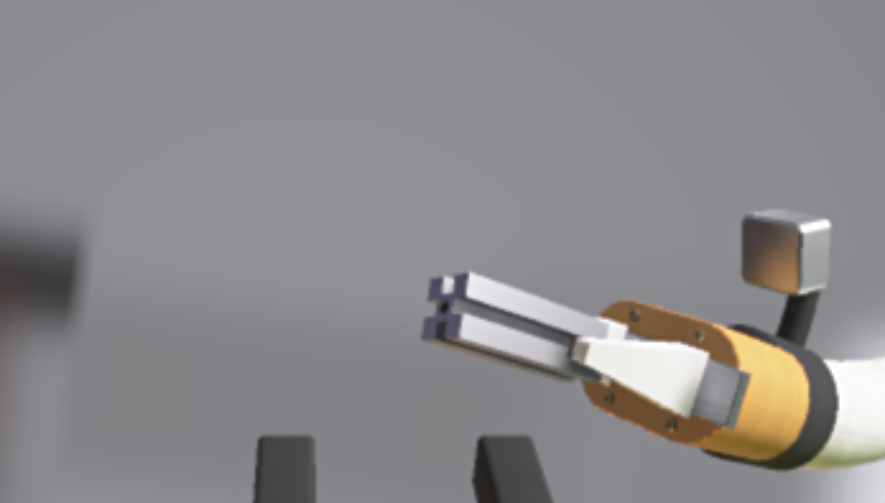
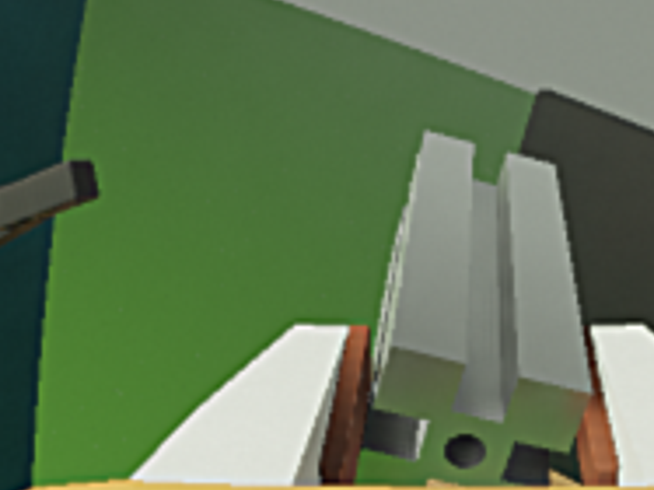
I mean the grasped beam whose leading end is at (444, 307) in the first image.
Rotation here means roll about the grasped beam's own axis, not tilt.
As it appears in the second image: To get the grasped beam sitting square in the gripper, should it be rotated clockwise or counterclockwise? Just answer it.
counterclockwise
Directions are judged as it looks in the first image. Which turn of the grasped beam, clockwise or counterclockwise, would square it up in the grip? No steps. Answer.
clockwise
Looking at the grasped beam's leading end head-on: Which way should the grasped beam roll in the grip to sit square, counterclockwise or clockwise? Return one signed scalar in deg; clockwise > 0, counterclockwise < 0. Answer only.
15
